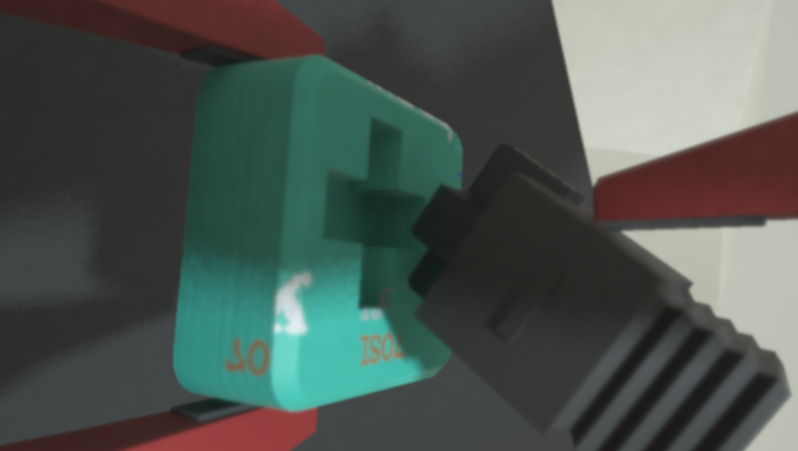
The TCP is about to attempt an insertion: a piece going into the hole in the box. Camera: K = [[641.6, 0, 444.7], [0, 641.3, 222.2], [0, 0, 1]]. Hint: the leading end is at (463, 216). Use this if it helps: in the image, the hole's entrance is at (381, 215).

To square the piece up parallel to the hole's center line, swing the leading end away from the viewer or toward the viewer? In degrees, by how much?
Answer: 5° toward
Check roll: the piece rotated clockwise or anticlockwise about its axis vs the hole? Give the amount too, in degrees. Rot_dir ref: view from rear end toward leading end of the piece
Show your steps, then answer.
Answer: Across its leading end, its midline runs from (419, 280) to (508, 148)
Matched to the hole, that would run from (419, 280) to (509, 149)
So it's rolled about 0°
=> 0°
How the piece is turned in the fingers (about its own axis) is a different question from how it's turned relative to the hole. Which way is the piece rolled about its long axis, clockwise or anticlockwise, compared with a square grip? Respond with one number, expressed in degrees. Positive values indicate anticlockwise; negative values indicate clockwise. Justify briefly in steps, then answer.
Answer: Across its leading end, its midline runs from (419, 280) to (508, 148)
Square in the fingers, that would run from (419, 280) to (508, 148)
So it's rolled about 0°
=> 0
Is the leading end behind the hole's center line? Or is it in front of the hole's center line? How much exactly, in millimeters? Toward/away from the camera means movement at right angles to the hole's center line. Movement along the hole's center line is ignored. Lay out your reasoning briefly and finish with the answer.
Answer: Leading end at (463, 216), hole at (381, 215)
Gap along the axis ≈ 6.8 mm
Pushed straight in, it lands at (419, 215)
Its miss has a component of 38.0 px away from the viewer
Scale that way ≈ 3.7 px/mm
Offset = 38.0 / 3.7 = 10.3 mm
=> 10.3 mm behind
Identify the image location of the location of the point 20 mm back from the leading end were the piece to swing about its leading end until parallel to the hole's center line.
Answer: (611, 218)
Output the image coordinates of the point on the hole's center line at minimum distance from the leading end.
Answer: (428, 216)
